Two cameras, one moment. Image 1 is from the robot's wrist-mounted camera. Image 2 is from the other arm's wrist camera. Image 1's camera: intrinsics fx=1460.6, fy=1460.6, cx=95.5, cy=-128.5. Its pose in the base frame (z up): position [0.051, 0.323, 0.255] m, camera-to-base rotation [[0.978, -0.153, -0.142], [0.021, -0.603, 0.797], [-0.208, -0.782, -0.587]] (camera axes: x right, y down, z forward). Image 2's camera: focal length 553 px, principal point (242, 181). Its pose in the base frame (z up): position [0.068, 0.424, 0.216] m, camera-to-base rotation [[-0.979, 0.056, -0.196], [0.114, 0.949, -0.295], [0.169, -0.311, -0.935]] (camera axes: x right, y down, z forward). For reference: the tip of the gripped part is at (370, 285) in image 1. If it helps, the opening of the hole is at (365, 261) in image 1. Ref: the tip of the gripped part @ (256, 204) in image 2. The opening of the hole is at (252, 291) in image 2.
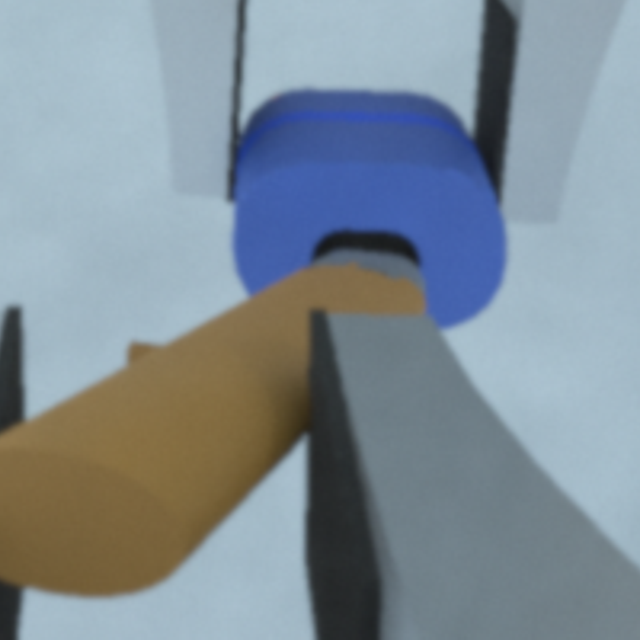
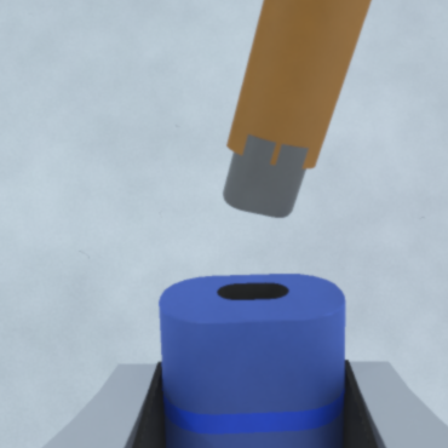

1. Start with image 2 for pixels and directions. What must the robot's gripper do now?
Swing the gripped part's tail end 15° left and 15° to the far side, pivoting on its tip. Shift the gripped part 1 mm left and 4 mm to the far side. Then push it straight in.

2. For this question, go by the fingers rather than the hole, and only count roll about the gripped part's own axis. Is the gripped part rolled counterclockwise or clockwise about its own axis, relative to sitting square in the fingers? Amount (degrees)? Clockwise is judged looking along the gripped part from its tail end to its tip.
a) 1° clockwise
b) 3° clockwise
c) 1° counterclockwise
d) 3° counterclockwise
b

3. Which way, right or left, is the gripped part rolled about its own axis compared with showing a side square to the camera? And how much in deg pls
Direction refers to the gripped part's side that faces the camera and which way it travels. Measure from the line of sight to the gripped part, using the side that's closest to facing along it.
right, 10°
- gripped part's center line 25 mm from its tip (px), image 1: (307, 331)
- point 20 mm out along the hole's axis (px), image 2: (250, 156)
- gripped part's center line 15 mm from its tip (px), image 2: (287, 100)
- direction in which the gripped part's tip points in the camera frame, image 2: [-0.24, 0.87, 0.43]
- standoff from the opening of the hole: 14 mm
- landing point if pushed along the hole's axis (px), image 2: (258, 301)
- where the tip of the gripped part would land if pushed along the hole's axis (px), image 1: (361, 223)

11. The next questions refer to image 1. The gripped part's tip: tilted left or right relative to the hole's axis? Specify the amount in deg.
right, 12°

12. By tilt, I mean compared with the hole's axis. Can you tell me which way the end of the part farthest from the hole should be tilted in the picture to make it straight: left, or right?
Right
